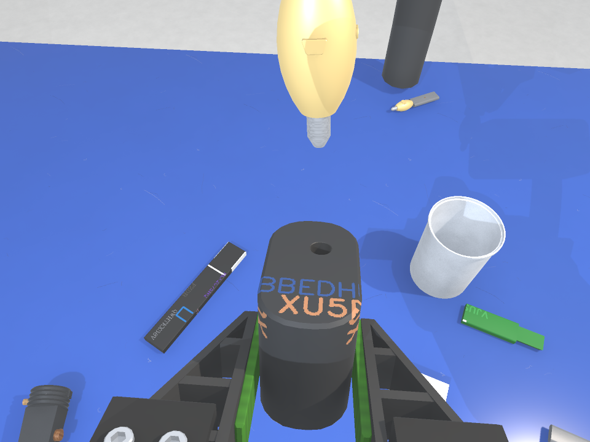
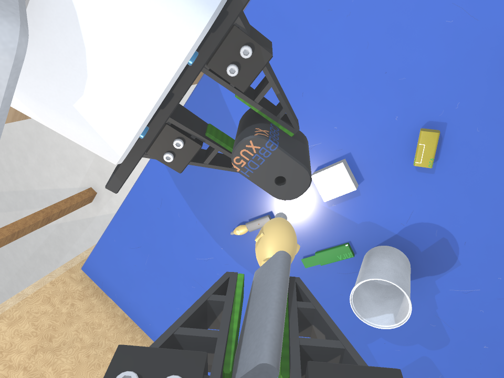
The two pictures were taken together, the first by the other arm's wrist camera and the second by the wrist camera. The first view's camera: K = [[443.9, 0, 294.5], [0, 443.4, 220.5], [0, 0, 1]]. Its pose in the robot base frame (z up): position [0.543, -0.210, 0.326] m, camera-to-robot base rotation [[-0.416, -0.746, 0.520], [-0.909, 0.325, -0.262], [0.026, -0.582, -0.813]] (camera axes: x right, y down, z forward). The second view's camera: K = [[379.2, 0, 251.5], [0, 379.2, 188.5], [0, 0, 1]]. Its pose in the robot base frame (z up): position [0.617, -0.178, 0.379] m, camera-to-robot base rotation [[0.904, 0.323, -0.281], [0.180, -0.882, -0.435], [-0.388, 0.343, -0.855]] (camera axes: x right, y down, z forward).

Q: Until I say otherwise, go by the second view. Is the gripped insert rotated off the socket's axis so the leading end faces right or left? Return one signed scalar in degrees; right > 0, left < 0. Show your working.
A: Leading end at (281, 215)
50 mm back along its center line: (261, 328)
If it were straight, that would be at (279, 352)
The difference has a component of 17.6 px left
At about 4.49 px/mm, that's 17.6 / 4.49 = 3.9 mm
Its rear end leans asin(3.9 / 50) = 4° that way, so its leading end points right
Final answer: 4

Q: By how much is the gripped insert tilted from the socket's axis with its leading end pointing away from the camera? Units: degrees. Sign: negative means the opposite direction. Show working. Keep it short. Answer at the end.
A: Leading end at (281, 215)
50 mm back along its center line: (261, 328)
If it were straight, that would be at (279, 352)
The difference has a component of 20.2 px closer to the camera
At about 2.68 px/mm, that's 20.2 / 2.68 = 7.5 mm
Its rear end leans asin(7.5 / 50) = 9° that way, so its leading end points farther from the camera
Final answer: 9

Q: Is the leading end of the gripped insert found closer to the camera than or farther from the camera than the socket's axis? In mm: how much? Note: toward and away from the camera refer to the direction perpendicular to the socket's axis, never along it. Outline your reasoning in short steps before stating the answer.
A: The second view: leading end at (281, 215), socket at (280, 181)
The first view: leading end at (319, 144), socket at (320, 248)
Let g be the gap along the axis, d the offset away from the second view's camera, and s the offset to the right in the second view
s ≈ 0.6 mm
In the second view it looks 11.4 mm out along the axis: 0.55 g + 0.84 d = 11.4
In the first view it looks 18.4 mm out along the axis: 0.81 g + 0.37 d + 0.44 s = 18.4
Solving: g = 23.1 mm, d = -1.6 mm
Final answer: Closer, 1.6 mm
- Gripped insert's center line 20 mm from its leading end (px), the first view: (316, 28)
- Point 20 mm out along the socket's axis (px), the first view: (326, 159)
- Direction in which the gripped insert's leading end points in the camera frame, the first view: [0.06, 0.76, 0.65]
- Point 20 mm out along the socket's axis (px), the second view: (279, 213)
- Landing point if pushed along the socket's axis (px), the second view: (282, 178)
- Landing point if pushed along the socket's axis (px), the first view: (313, 248)

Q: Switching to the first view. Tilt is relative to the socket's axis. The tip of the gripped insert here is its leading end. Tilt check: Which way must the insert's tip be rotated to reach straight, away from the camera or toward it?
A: The tip must be rotated 9° toward the camera.

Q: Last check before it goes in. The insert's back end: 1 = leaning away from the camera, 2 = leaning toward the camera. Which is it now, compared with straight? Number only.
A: 2
